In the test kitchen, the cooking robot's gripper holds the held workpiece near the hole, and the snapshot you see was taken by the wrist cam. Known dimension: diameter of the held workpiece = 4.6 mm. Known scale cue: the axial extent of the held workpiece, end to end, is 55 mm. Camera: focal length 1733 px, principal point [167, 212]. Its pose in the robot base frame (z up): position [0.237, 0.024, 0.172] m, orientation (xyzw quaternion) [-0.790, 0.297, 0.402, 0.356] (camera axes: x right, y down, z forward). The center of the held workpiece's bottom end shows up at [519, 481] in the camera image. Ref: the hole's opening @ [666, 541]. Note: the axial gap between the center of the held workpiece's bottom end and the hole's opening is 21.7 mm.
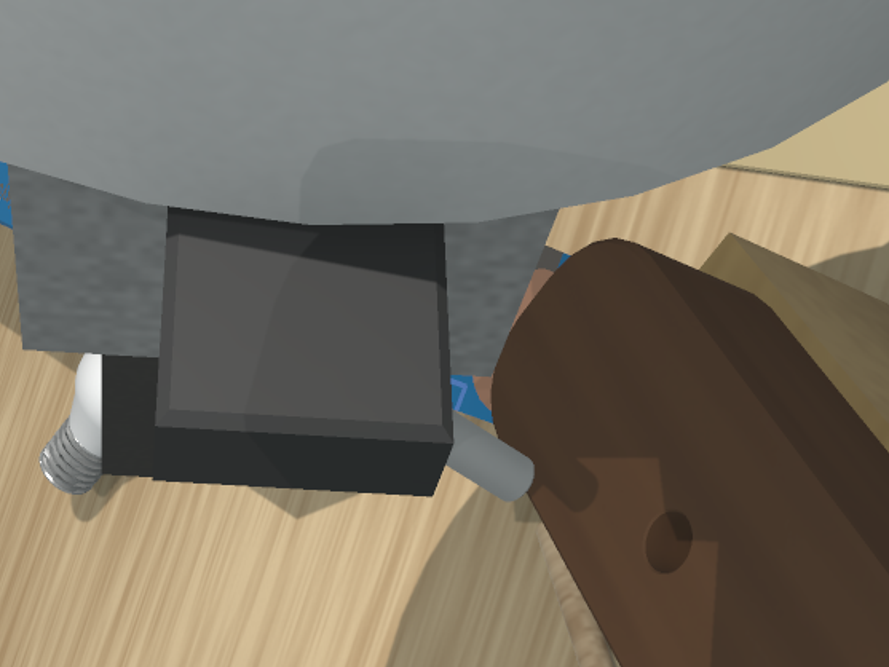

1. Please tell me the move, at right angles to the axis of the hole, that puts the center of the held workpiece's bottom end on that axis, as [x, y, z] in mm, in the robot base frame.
[-2.2, 1.7, 0.0]
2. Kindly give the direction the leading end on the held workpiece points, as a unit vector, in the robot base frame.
[-0.14, -0.14, -0.98]
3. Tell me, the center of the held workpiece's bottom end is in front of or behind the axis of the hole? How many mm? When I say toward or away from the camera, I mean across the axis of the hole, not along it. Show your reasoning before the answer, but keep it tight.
Leading end at [519, 481], hole at [666, 541]
Gap along the axis ≈ 21.7 mm
Pushed straight in, it lands at [688, 538]
Its miss has a component of 20.1 px toward the viewer
Scale that way ≈ 7.47 px/mm
Offset = 20.1 / 7.47 = 2.7 mm
=> in front, 2.7 mm
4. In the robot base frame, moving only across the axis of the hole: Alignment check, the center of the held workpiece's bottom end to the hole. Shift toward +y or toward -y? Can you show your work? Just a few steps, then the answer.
Move toward the bottom of the picture ≈ 0.9 mm, along [-0.84, -0.55, 0.00]
Move away from the viewer ≈ 2.7 mm, along [-0.55, 0.84, 0.00]
y: 0.9 × -0.55 + 2.7 × 0.84 = 1.8 mm
=> +y
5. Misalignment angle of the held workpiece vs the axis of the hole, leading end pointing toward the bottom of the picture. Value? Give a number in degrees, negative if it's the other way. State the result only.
+11
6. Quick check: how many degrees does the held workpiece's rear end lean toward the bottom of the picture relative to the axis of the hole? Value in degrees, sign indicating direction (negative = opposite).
-11
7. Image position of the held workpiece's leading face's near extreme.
[531, 485]
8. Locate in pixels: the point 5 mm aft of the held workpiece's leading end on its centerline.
[480, 457]
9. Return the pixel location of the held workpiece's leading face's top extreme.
[528, 464]
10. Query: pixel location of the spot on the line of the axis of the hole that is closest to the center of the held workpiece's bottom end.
[499, 484]
